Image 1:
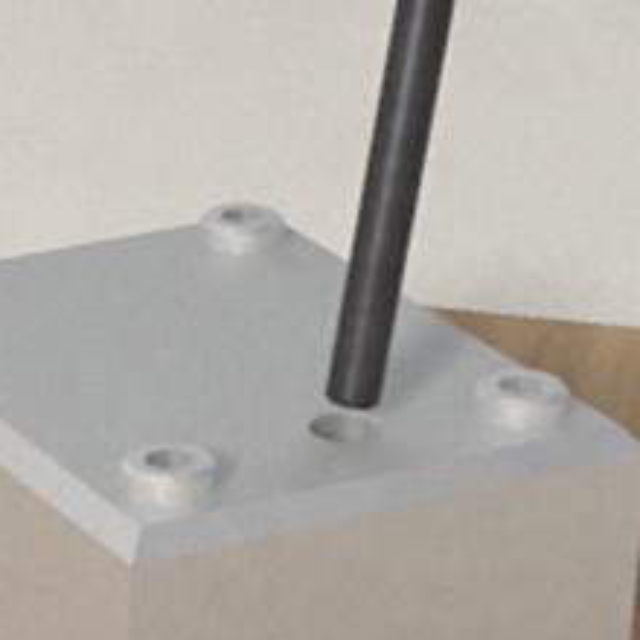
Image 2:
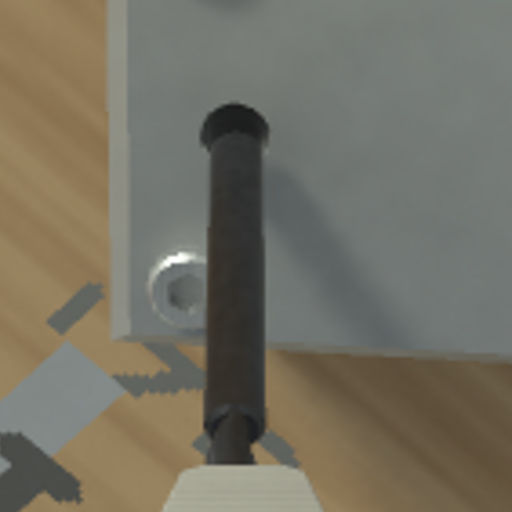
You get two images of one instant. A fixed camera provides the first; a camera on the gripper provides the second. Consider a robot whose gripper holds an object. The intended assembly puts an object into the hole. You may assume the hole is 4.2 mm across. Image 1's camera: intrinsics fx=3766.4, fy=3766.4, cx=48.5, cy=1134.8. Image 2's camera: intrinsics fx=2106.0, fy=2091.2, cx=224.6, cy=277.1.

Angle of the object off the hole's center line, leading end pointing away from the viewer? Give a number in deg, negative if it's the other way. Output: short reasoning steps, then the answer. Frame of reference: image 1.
If it were straight, the object would be seen about 68° from end-on
It's seen about 79° from end-on
Its tail end leans 79 - 68 = 11° away from the viewer, so its leading end points toward the viewer
=> -11

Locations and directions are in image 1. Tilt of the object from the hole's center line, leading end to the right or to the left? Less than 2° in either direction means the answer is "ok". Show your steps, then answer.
Leading end at (351, 403)
20 mm back along its center line: (416, 52)
If it were straight, that would be at (369, 62)
The difference has a component of 46.4 px to the right
At about 18.04 px/mm, that's 46.4 / 18.04 = 2.6 mm
Its tail end leans asin(2.6 / 20) = 7° that way, so its leading end points to the left
=> Left
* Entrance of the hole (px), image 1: (346, 427)
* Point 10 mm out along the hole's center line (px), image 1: (355, 262)
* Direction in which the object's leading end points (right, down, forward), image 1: [-0.15, 0.91, 0.39]
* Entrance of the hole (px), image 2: (235, 136)
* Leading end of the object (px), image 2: (236, 150)
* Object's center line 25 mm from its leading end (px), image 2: (234, 434)
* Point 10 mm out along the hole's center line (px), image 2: (220, 206)
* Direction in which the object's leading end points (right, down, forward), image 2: [0.01, -0.64, 0.77]
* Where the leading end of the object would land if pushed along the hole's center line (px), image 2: (238, 142)
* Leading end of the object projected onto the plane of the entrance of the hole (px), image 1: (350, 425)

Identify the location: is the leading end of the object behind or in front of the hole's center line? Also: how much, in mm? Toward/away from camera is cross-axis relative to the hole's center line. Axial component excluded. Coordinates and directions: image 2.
Behind, 0.3 mm

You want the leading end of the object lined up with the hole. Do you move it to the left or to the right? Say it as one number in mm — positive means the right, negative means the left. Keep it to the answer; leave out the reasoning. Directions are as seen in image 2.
-0.2
